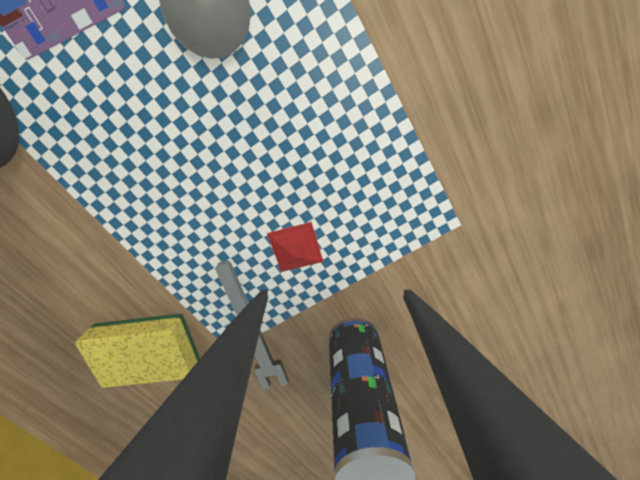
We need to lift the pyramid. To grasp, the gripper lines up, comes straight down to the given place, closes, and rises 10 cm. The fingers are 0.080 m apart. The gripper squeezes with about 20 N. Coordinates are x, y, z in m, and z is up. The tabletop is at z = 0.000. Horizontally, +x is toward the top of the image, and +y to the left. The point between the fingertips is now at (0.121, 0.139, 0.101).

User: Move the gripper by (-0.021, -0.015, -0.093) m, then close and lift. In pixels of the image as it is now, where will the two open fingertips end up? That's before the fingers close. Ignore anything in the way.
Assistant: (302, 254) and (391, 254)

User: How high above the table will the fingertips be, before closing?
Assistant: 0.008 m

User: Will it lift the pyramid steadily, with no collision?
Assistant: No.

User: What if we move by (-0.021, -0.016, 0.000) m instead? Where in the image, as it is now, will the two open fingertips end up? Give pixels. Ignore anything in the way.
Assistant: (295, 322) and (424, 322)

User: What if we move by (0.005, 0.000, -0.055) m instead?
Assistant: (278, 246) and (385, 246)

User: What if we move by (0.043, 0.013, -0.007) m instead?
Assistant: (240, 222) and (384, 222)

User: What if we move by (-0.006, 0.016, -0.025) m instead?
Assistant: (250, 280) and (368, 280)

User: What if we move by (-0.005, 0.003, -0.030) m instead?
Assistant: (270, 274) and (386, 274)

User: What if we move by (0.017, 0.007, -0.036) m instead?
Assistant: (263, 242) and (382, 241)

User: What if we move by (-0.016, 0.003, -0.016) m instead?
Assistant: (268, 301) and (390, 301)

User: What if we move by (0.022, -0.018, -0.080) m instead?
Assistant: (303, 213) and (403, 213)
